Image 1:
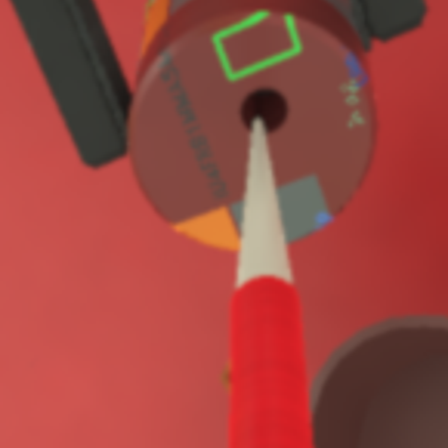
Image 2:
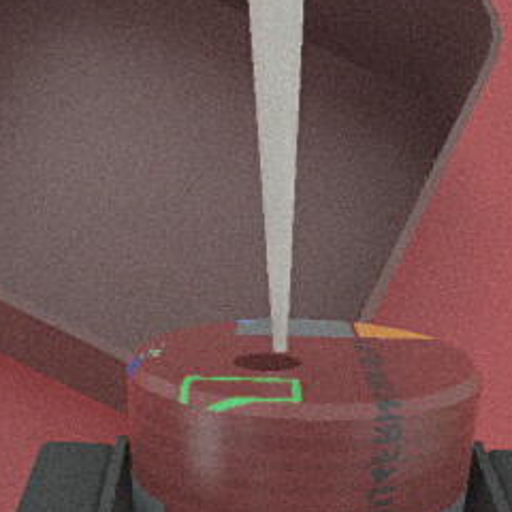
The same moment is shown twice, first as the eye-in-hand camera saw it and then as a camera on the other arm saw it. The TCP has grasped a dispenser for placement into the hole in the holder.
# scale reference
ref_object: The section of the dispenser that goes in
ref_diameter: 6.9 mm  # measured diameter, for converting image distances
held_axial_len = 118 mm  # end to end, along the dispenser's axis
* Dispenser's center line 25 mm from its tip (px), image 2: (277, 85)
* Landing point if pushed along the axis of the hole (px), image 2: (279, 359)
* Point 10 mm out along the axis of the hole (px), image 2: (270, 265)
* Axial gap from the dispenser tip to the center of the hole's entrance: 1 mm
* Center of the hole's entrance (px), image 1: (264, 111)
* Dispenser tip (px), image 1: (258, 124)
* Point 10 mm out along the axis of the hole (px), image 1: (264, 145)
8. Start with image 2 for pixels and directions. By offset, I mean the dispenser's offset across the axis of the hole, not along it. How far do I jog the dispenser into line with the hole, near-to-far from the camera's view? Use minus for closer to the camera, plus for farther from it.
-1 mm
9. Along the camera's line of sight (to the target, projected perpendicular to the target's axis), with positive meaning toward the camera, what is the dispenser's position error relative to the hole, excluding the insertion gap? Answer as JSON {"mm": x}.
{"mm": -1}
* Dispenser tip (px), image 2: (280, 350)
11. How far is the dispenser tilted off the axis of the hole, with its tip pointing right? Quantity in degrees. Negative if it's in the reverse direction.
3
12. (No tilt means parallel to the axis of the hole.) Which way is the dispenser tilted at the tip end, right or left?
Right
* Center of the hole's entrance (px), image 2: (267, 361)
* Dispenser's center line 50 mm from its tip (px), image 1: (264, 288)
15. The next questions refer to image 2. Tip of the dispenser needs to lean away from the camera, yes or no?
No
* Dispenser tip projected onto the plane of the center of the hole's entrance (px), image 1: (258, 120)
